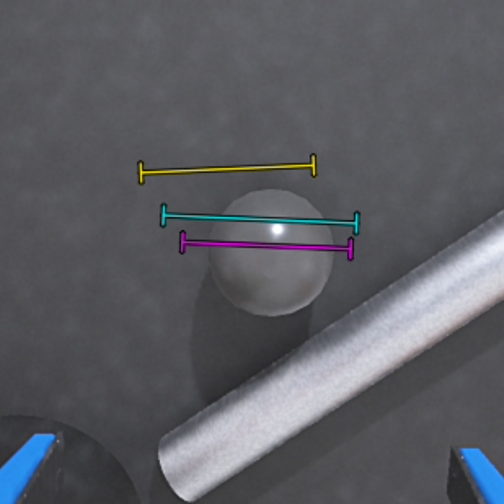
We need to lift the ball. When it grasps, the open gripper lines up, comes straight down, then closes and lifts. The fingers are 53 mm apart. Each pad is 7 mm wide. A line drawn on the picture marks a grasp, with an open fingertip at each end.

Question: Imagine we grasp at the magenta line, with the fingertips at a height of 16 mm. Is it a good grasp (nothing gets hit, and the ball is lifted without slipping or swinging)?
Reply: Yes.
